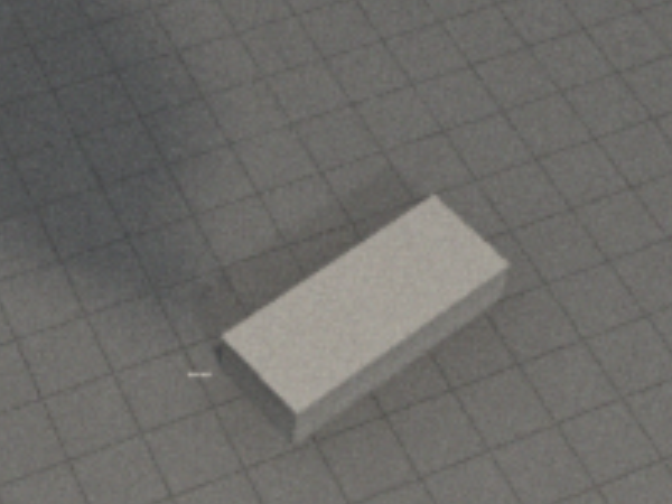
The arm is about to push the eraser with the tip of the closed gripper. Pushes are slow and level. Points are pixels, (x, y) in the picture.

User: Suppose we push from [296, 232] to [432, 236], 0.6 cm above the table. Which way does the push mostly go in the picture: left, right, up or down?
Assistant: right

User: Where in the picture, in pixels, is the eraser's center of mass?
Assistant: [365, 316]

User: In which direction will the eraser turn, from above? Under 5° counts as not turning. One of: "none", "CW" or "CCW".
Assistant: CW
